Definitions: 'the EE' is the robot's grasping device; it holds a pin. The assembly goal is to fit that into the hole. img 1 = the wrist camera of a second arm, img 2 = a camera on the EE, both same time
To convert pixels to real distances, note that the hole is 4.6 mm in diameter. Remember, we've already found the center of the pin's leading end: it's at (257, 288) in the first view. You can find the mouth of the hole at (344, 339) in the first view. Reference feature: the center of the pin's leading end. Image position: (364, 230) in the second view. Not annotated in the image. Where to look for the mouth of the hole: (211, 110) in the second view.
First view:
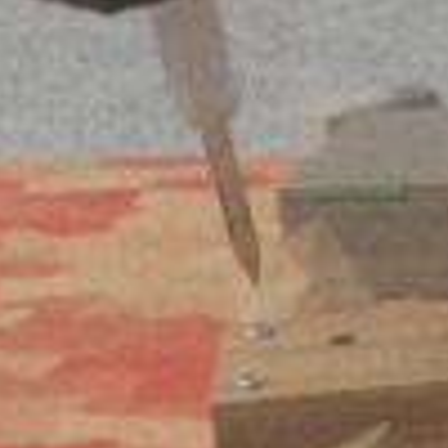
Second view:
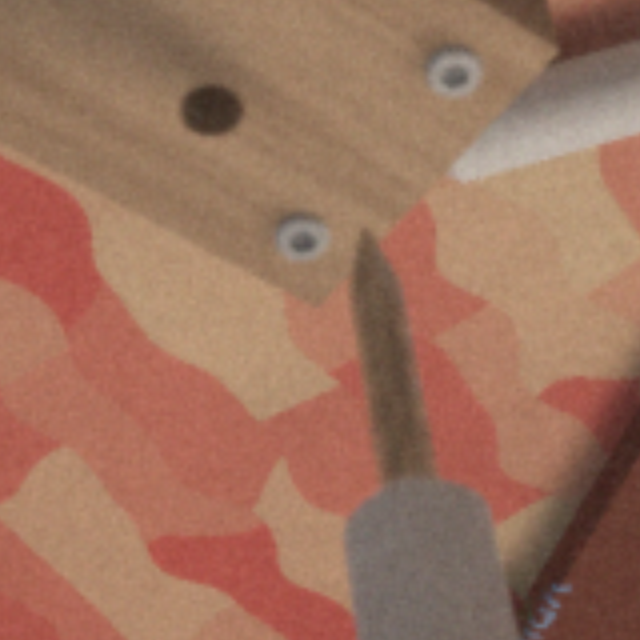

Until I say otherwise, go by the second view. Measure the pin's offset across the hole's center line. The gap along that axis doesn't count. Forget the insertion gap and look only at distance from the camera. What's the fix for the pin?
Move it toward the camera.

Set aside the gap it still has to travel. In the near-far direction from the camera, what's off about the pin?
It's too far from the camera.

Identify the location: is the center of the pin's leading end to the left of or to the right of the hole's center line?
right

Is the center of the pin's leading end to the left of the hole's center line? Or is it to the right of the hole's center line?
right

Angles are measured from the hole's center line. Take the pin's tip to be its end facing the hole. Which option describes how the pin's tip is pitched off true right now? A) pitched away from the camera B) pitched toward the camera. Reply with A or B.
B

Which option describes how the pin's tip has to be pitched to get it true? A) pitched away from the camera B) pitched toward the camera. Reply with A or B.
A

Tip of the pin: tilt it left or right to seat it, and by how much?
Right by 3.8°

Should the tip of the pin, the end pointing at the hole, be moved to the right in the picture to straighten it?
Yes
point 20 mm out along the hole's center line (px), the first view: (326, 200)
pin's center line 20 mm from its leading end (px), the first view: (219, 148)
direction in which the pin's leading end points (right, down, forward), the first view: [0.27, 0.92, 0.28]
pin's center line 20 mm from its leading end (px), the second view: (405, 458)
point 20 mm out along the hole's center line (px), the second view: (208, 294)
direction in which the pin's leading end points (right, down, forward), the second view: [-0.17, -0.63, 0.76]
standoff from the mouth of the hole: 9.9 mm
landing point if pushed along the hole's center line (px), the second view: (357, 145)
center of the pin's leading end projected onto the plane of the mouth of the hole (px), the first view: (267, 357)

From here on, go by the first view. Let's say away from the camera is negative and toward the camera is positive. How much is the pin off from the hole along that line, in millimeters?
+2.5 mm

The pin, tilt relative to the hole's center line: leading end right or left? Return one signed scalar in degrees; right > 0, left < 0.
6.2

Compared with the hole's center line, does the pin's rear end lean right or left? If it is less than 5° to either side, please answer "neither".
left
